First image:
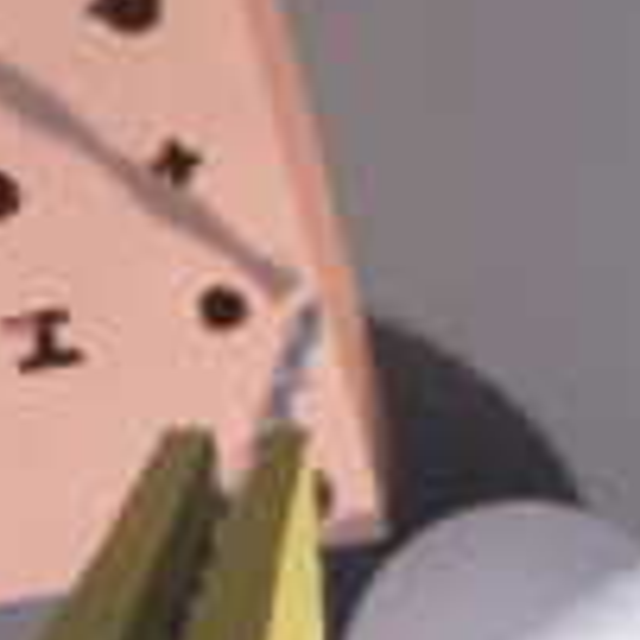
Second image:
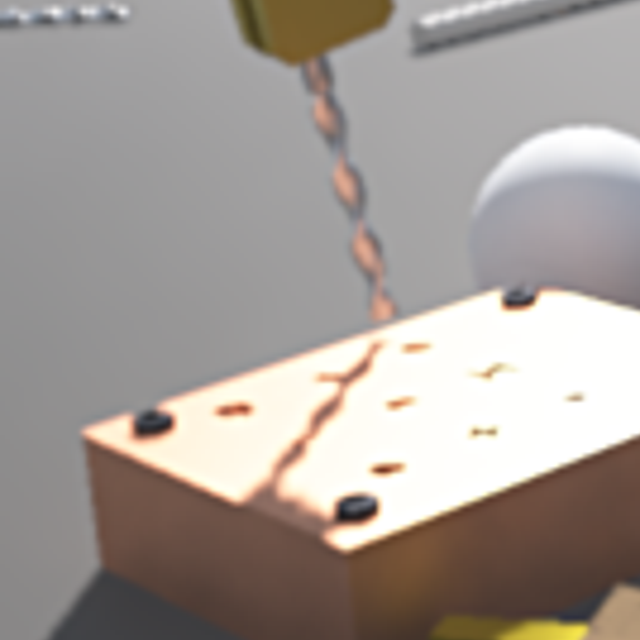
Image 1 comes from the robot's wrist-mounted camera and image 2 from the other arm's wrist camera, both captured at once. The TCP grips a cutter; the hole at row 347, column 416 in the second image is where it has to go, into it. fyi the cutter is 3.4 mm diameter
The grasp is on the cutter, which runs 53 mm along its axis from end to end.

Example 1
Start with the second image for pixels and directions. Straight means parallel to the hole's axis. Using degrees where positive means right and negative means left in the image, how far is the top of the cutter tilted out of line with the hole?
-9°

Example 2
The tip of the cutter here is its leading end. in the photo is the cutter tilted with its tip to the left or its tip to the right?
right

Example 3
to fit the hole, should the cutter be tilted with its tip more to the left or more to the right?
left

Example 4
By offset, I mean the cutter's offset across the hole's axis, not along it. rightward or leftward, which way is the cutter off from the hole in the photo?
leftward

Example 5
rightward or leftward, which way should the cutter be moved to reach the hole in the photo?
rightward

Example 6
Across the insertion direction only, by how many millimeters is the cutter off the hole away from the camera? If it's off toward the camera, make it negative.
+6 mm

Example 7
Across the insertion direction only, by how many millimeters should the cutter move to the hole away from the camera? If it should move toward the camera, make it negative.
-6 mm

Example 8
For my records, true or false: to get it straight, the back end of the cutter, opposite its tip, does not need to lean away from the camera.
False

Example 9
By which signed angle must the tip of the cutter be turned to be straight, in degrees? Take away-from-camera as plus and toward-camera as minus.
-9°
